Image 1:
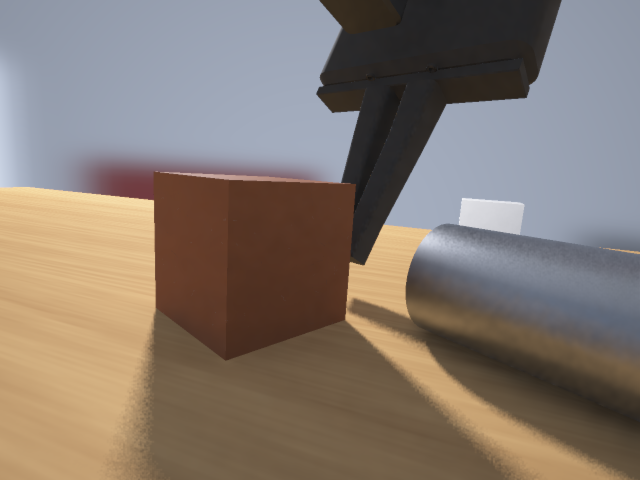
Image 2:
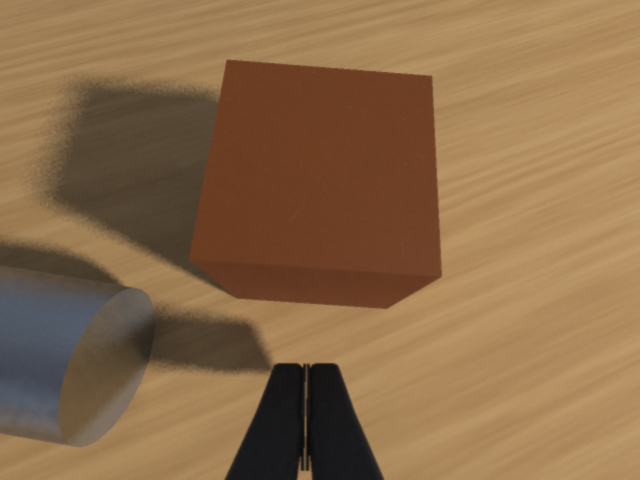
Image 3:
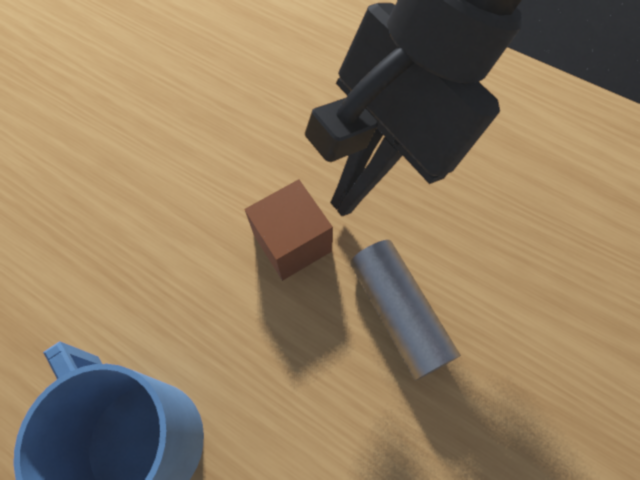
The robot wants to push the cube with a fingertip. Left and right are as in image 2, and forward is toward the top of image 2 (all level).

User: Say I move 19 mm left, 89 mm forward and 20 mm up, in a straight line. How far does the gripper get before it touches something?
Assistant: About 19 mm

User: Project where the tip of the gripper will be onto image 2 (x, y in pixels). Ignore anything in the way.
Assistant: [247, 70]
